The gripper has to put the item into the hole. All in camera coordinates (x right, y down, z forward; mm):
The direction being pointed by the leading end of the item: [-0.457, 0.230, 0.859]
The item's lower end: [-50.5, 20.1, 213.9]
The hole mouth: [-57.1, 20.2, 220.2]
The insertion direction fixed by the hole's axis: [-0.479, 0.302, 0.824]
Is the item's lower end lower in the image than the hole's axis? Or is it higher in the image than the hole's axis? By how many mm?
2.1 mm lower

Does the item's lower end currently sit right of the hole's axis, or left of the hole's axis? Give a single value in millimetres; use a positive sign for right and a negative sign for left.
2.9

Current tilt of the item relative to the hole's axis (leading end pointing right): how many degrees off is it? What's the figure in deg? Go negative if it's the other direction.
1.3
